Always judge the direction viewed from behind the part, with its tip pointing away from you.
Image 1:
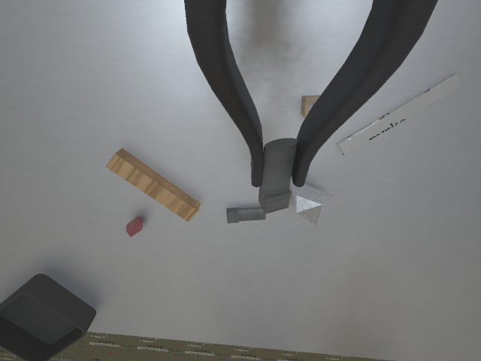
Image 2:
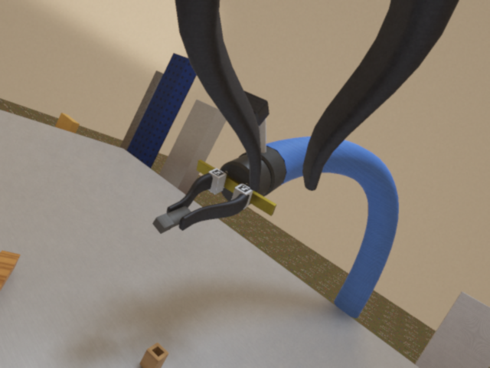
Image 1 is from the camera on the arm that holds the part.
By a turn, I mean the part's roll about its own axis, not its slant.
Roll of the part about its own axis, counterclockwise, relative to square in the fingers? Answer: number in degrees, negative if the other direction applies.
19

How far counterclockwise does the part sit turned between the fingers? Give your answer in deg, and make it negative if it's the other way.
19
